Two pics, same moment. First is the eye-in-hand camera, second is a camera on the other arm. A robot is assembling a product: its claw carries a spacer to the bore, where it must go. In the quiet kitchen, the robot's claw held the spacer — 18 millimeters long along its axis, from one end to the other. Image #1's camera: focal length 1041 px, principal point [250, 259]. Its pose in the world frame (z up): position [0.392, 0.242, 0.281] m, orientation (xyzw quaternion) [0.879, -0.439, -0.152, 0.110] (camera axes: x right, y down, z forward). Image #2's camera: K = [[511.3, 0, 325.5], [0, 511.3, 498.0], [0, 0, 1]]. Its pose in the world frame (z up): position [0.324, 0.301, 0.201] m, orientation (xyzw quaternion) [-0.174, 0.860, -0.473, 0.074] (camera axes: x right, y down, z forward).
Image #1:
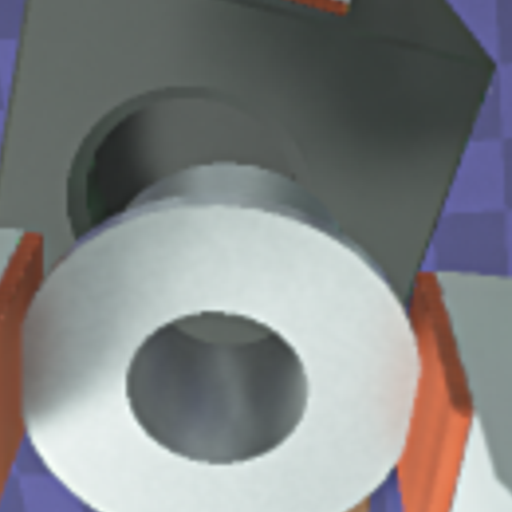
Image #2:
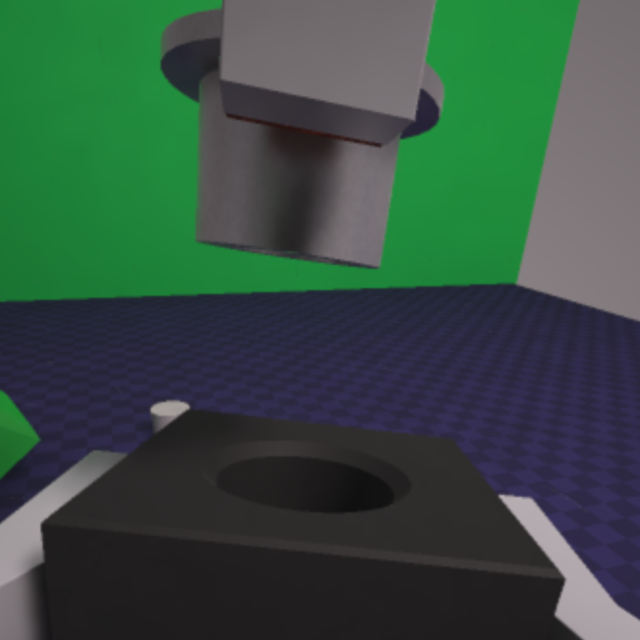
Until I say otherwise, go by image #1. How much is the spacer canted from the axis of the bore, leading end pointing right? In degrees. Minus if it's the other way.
+1
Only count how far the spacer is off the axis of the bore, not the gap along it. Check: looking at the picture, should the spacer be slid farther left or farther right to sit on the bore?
Farther left
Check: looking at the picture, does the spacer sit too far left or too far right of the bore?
Too far right
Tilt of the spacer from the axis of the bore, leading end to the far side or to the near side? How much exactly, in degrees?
near side, 1°
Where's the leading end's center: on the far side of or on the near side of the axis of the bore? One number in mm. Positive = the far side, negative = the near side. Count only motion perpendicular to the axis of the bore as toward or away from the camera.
-4.5
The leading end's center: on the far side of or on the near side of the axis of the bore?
near side
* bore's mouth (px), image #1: [189, 205]
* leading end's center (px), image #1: [227, 280]
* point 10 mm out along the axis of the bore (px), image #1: [184, 241]
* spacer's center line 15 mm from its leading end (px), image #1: [219, 369]
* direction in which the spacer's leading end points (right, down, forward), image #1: [0.03, -0.45, 0.89]
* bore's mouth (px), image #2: [307, 470]
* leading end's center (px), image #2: [289, 255]
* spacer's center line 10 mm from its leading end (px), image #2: [297, 163]
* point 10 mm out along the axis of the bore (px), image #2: [314, 398]
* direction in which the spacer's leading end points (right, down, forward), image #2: [-0.13, 0.91, 0.39]
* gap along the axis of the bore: 26.9 mm
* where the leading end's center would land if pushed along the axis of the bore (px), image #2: [273, 457]
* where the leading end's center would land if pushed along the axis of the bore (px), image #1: [233, 173]
